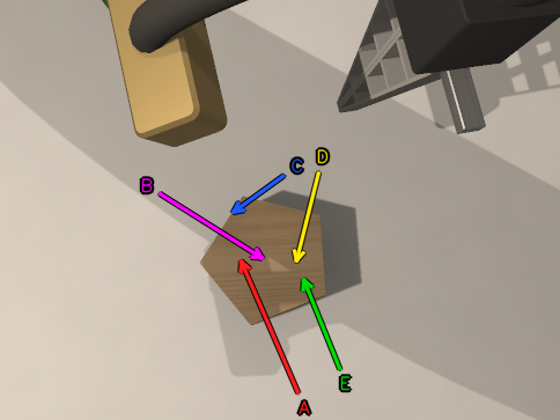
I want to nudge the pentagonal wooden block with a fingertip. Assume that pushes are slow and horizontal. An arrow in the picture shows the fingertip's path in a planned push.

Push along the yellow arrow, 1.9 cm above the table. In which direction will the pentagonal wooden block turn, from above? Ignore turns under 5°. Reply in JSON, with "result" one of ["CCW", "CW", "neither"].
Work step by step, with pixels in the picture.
The push goes from (318, 172) to (296, 260).
In the picture, it goes mostly down.
The center of mass is at (268, 261).
The push's line passes right of the center of mass.
Pushing down, right of the center of mass, turns it clockwise.
Answer: {"result": "CW"}
